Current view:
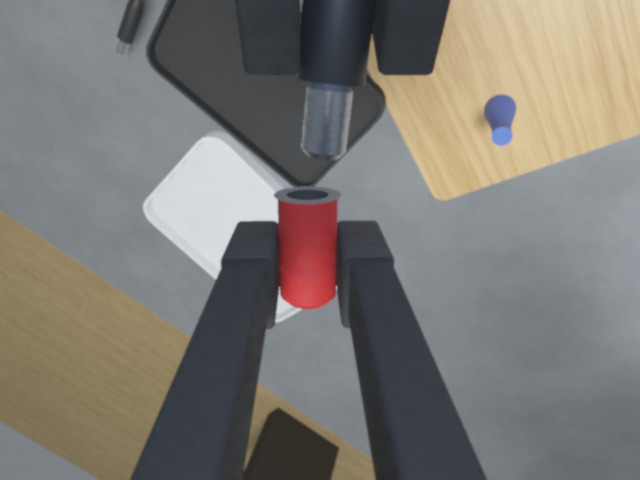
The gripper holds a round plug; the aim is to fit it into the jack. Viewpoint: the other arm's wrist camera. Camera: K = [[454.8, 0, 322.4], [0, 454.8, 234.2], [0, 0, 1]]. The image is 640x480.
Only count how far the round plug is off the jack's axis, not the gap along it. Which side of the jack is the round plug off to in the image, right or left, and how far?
Right, 3.1 mm
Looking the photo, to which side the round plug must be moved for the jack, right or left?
Left
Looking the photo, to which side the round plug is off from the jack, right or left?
Right
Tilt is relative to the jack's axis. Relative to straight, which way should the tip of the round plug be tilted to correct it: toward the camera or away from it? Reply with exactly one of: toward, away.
toward
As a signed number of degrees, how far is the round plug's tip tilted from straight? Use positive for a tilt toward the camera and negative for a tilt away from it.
-3°
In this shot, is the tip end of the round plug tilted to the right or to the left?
It's tilted to the left.
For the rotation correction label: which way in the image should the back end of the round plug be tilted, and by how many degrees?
Left, 6°
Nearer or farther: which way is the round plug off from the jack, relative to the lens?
Nearer
